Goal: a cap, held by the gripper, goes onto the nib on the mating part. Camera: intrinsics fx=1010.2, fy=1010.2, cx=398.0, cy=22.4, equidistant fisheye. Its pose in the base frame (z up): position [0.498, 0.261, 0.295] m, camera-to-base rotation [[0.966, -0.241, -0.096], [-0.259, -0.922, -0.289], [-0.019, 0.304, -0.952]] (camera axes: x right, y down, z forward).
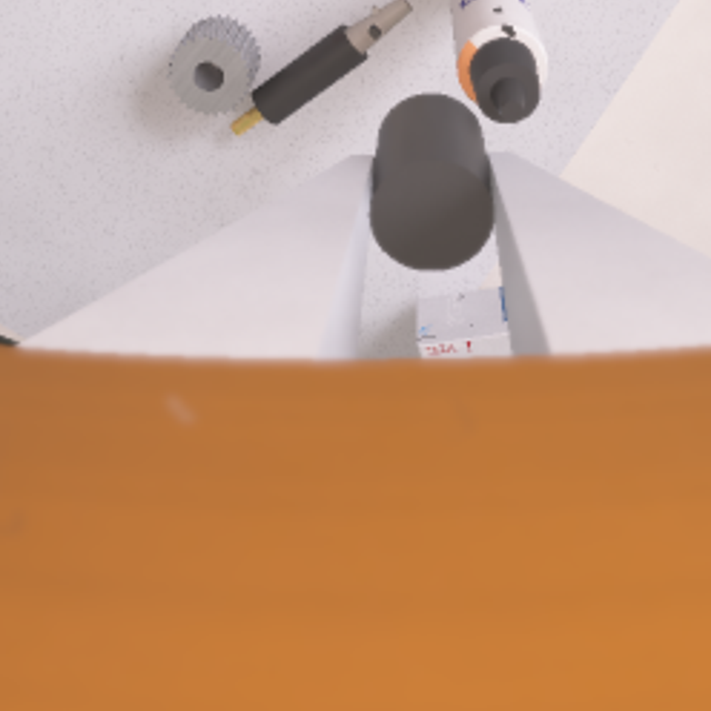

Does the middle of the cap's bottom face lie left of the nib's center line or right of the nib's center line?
left

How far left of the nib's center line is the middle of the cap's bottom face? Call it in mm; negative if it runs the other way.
15.9

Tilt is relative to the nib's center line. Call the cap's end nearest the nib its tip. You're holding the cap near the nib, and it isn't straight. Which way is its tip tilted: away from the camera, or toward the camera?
away

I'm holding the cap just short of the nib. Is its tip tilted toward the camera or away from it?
Away from the camera.

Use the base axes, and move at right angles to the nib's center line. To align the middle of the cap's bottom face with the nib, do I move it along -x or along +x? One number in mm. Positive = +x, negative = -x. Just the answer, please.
16.0

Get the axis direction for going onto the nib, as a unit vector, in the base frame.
[0.00, 0.00, -1.00]

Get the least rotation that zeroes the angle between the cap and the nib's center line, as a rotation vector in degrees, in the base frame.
[2, 0, 0]

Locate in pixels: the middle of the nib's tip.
(512, 111)

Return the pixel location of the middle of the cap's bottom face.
(430, 142)

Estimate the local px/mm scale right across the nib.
5.3

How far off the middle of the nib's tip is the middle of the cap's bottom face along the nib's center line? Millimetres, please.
6.1 mm

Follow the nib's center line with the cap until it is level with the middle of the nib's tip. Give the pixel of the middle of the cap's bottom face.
(430, 129)

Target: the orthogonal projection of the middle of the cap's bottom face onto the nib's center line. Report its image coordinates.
(515, 124)
